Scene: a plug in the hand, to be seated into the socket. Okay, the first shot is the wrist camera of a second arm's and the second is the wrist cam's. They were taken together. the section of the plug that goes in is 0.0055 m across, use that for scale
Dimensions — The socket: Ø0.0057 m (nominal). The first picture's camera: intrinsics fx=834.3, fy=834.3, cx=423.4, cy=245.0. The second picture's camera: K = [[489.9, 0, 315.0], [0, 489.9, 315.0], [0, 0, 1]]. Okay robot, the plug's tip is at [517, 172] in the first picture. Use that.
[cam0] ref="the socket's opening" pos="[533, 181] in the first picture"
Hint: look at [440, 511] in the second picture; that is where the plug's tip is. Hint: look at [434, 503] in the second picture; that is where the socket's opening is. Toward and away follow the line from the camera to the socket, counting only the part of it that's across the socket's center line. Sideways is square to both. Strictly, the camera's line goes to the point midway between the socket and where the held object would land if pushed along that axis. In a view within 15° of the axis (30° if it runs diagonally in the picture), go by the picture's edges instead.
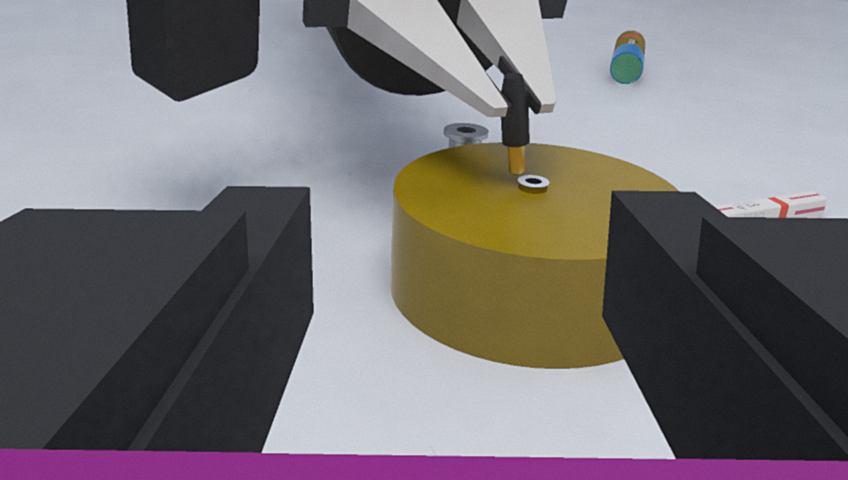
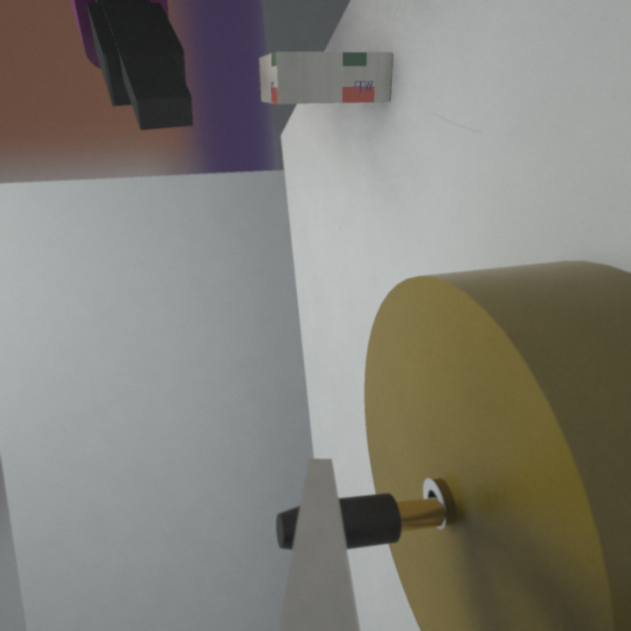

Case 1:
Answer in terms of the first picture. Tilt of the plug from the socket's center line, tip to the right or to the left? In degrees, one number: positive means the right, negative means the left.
7.3
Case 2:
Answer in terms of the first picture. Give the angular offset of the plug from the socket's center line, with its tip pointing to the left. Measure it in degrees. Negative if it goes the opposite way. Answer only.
-7.3
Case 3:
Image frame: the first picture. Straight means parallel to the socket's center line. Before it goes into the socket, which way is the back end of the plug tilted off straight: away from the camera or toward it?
The back end is tilted 4.2° toward the camera.
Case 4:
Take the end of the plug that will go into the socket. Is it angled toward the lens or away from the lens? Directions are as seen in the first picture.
Away from the lens
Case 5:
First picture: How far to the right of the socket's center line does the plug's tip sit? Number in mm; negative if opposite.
-5.7
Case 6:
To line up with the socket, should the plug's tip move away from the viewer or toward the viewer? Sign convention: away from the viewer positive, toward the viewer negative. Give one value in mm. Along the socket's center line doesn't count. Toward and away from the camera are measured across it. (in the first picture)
-2.2
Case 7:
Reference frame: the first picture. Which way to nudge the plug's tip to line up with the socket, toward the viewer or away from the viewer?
Toward
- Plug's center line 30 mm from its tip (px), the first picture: [513, 85]
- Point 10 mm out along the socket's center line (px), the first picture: [536, 152]
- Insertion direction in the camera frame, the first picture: [-0.05, 0.89, 0.45]
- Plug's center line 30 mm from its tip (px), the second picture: [297, 528]
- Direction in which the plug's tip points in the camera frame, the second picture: [0.96, 0.01, 0.30]
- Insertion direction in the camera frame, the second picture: [0.97, -0.11, 0.22]
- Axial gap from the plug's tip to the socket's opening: 1.6 mm
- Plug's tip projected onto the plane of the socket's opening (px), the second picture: [447, 510]
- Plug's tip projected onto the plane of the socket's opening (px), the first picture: [516, 177]
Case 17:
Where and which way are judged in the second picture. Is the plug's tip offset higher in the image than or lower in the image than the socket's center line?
Lower
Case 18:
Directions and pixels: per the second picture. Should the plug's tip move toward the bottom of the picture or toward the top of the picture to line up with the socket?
Up
